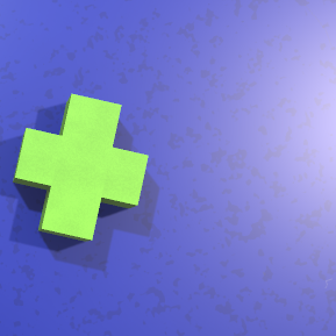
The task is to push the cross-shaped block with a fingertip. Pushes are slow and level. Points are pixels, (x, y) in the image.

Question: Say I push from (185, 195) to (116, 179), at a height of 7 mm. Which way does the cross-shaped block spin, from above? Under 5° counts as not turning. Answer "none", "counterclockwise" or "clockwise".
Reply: none

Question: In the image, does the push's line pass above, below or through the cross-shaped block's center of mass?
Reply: Through it
